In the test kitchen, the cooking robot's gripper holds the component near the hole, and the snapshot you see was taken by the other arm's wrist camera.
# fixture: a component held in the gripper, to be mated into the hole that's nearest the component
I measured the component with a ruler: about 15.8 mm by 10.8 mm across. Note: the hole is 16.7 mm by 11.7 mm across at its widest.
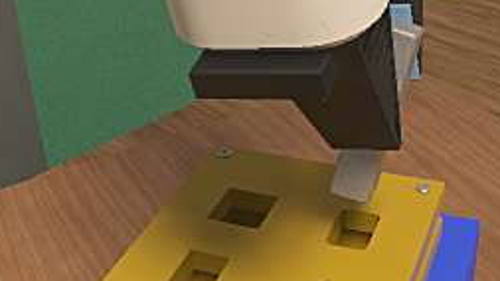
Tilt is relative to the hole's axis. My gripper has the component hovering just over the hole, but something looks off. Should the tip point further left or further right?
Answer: Further right.
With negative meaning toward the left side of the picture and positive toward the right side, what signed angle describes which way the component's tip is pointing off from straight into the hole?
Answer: -15°
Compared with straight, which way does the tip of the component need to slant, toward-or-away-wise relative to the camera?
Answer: Away from the camera
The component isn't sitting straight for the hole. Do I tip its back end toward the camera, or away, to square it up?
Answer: Toward
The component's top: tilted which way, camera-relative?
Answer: Away from the camera.
